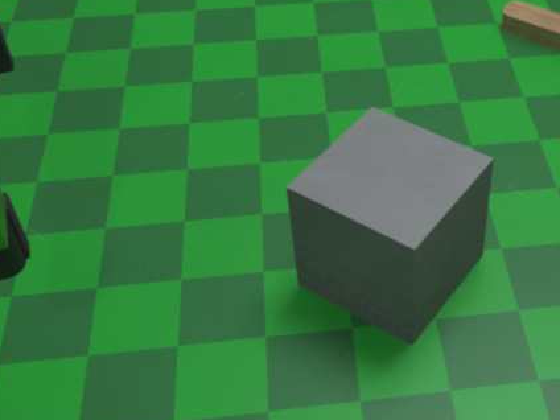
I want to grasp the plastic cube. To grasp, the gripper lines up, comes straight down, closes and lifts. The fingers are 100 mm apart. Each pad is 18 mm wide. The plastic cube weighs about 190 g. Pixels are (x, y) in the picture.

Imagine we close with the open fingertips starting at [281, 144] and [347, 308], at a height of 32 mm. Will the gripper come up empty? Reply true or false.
true
